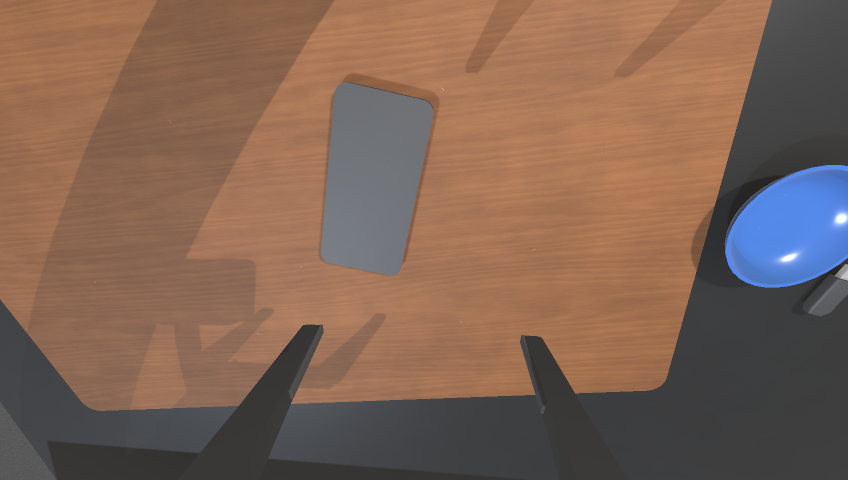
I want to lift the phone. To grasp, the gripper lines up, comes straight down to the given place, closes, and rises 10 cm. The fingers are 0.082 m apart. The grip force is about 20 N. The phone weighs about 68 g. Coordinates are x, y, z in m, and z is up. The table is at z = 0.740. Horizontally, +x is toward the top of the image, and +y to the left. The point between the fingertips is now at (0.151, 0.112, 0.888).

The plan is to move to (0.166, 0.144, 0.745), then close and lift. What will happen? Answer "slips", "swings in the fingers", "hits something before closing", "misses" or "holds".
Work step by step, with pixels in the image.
Open fingertips: (337, 190) and (441, 194)
Their height above the table: 0.005 m
Way in: a finger hits the phone at (334, 189).
Answer: hits something before closing
